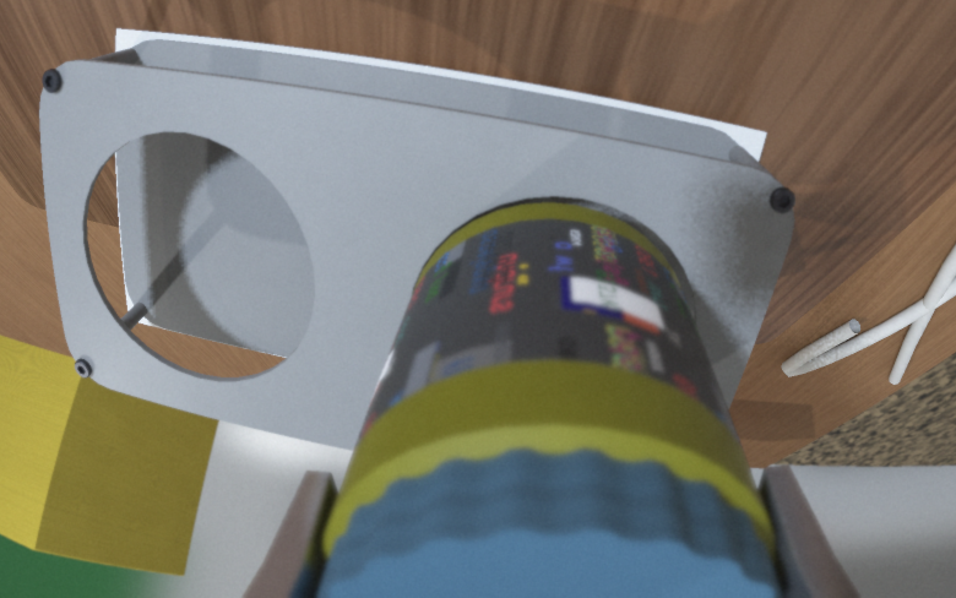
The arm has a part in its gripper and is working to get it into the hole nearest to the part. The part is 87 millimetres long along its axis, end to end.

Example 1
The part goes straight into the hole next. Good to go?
Yes. It's lined up and straight, so guide it straight in.

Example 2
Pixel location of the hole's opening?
x=552, y=334

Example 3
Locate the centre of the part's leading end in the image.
x=548, y=330

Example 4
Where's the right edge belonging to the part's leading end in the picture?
x=676, y=326

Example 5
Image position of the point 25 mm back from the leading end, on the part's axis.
x=548, y=395

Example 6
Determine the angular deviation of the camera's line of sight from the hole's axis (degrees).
31°

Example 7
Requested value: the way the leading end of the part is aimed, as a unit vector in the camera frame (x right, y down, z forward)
[-0.02, -0.38, 0.93]

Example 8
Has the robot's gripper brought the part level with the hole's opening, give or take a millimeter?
Yes

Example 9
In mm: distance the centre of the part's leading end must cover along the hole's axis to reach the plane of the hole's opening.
0 mm

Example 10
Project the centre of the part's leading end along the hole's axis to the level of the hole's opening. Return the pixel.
x=548, y=329

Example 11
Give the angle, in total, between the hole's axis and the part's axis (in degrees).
0°
